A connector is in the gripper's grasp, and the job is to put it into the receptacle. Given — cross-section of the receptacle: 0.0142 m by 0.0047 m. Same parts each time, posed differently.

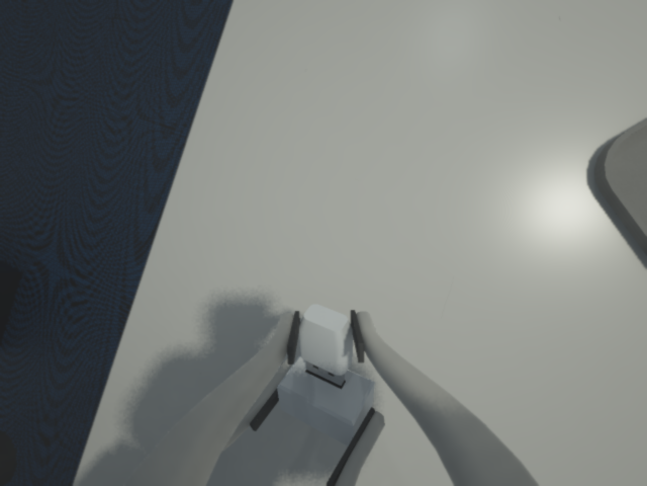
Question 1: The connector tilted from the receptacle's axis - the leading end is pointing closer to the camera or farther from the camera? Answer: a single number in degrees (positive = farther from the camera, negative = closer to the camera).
0

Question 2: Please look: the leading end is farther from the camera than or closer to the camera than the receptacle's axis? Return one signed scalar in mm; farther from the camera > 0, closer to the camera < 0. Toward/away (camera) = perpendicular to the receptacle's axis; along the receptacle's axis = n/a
0

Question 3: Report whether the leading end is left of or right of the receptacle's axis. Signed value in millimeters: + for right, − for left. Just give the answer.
0

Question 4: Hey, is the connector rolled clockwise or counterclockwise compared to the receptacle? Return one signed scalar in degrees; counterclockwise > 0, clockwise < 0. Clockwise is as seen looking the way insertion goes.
0
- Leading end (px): (326, 372)

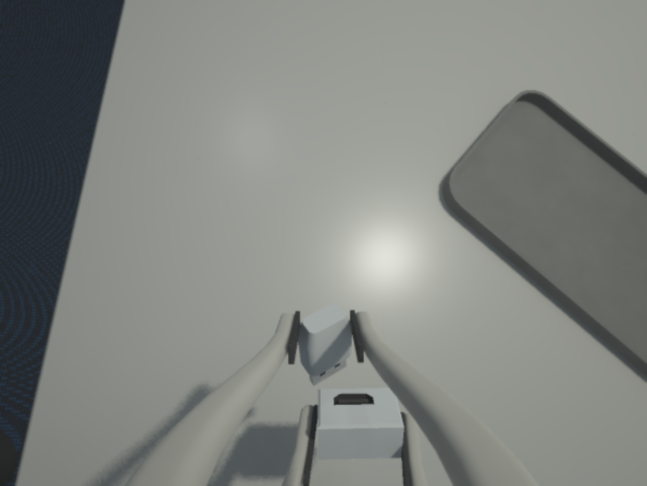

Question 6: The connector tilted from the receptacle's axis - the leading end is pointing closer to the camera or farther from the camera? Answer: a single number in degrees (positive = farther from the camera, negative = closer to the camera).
15

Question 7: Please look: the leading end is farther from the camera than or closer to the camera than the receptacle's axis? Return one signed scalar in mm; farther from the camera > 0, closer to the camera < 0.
0

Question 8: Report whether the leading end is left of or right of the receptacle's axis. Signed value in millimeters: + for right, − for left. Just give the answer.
-10

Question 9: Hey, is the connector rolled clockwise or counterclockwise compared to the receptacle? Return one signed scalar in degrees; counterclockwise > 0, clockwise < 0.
32
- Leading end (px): (327, 371)

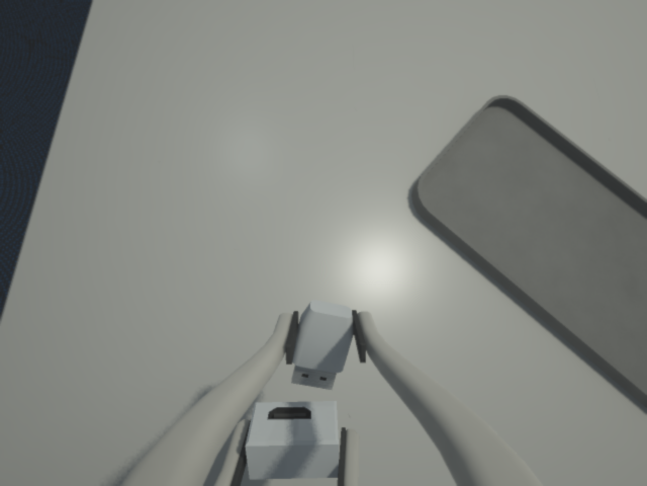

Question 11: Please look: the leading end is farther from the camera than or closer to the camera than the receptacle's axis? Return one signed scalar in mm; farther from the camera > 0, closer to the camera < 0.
2

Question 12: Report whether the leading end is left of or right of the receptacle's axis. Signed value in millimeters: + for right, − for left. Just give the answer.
8

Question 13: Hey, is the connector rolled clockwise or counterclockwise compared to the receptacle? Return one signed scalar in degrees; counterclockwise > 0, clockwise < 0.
0
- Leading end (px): (311, 382)

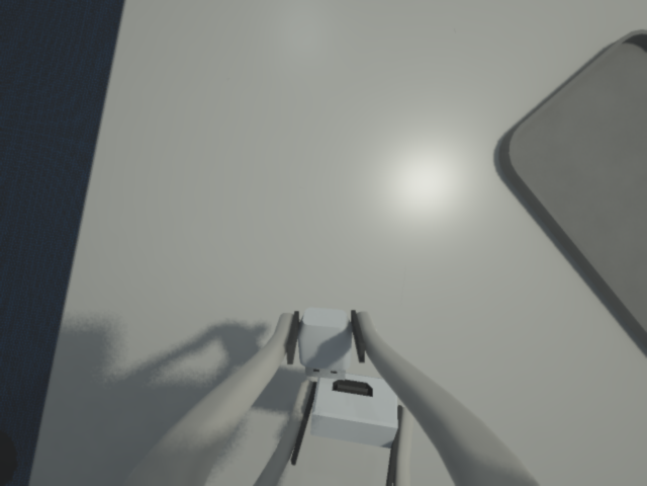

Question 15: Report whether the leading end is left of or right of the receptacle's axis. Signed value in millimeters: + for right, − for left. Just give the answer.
-10

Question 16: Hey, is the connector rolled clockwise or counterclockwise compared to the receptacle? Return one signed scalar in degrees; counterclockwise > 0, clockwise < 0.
1
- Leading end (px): (326, 372)
